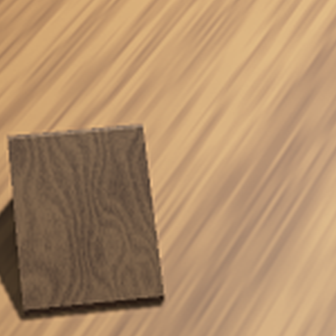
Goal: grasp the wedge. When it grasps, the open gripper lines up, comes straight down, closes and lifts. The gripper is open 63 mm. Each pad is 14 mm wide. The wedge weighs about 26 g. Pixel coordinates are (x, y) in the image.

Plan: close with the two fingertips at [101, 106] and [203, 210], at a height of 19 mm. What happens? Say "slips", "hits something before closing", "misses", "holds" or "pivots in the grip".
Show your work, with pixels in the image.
Way in: clear.
The fingers overlap it by 11 mm from their tips.
They meet a corner or a slope.
That's too steep for friction to hold.
Answer: slips
